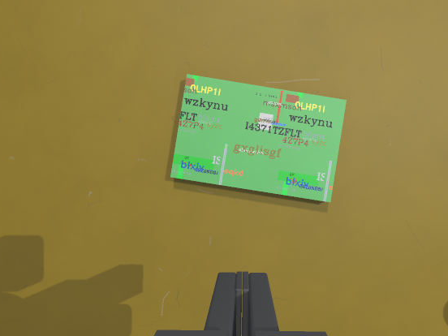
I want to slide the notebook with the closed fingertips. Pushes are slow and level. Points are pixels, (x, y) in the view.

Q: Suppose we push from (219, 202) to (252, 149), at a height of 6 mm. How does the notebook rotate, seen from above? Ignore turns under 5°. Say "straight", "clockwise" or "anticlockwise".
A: straight
